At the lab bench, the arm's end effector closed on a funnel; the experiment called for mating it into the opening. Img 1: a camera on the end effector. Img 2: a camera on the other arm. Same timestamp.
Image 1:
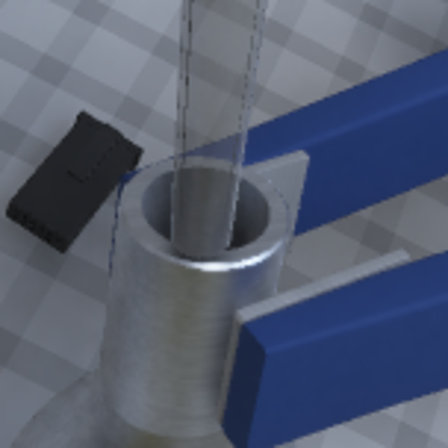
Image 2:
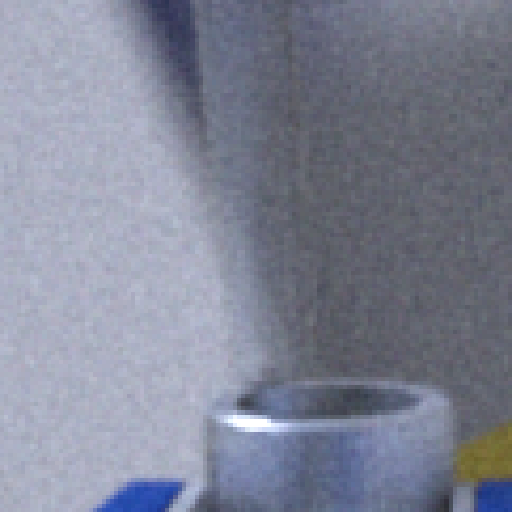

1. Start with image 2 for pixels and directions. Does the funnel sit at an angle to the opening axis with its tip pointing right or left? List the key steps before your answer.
Tip at (273, 381)
20 mm back along its center line: (255, 130)
If it were straight, that would be at (266, 129)
The difference has a component of 11.6 px left
At about 12.78 px/mm, that's 11.6 / 12.78 = 0.9 mm
Its tail end leans asin(0.9 / 20) = 3° that way, so its tip points right
So: right

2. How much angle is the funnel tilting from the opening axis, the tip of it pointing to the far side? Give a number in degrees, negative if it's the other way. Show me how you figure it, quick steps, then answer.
If it were straight, the funnel would be seen about 80° from end-on
It's seen about 86° from end-on
Its tail end leans 86 - 80 = 6° to the far side, so its tip points to the near side
So: -6

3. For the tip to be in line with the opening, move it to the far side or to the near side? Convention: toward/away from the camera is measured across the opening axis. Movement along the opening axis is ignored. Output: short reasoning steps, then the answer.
Image 2: tip at (273, 381), opening at (329, 400)
Image 1: tip at (200, 236), opening at (206, 207)
Let g be the gap along the axis, d the offset away from image 2's camera, and s the offset to the right in image 2
s ≈ -4.3 mm
In image 2 it looks 1.6 mm out along the axis: 0.98 g + 0.18 d = 1.6
In image 1 it looks -0.1 mm across the axis (right is positive): -0.73 d - 0.69 s = -0.1
Solving: g = 0.9 mm, d = 4.2 mm
So: near side

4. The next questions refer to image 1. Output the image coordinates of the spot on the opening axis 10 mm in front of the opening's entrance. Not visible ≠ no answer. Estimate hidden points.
(217, 137)

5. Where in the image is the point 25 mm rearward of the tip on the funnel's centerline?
(218, 58)

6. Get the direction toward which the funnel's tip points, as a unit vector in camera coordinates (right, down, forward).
[-0.12, 0.80, 0.58]

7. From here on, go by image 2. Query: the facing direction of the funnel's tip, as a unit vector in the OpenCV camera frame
[0.06, 0.99, 0.14]

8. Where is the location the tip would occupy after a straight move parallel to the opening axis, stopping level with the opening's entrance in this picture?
(274, 392)

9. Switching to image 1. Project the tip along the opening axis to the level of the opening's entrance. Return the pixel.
(199, 241)
